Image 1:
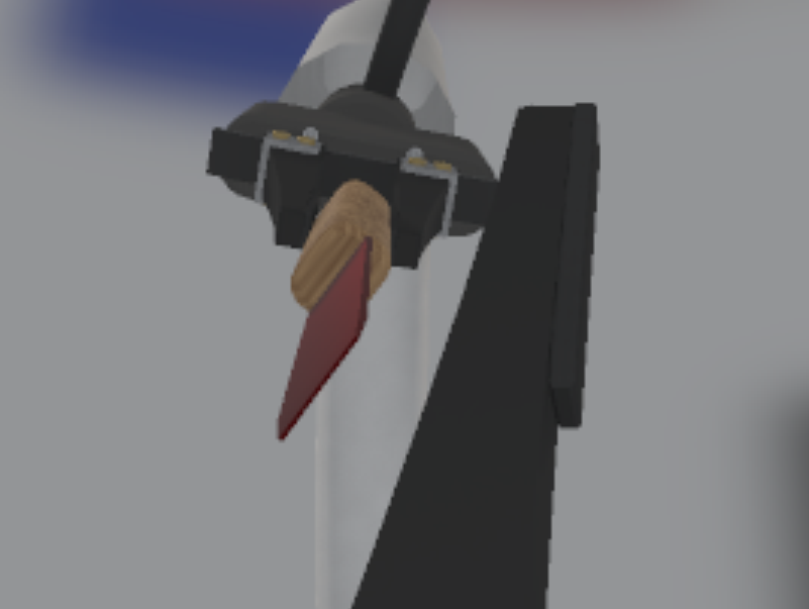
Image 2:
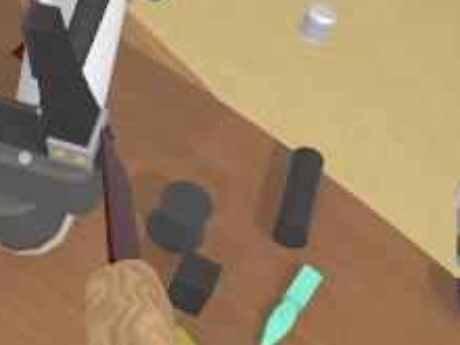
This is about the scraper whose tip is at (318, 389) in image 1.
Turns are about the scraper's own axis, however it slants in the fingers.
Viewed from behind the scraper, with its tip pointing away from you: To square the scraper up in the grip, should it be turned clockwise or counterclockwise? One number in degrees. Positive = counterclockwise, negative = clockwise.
-27

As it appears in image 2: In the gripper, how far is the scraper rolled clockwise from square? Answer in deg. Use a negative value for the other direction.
-27
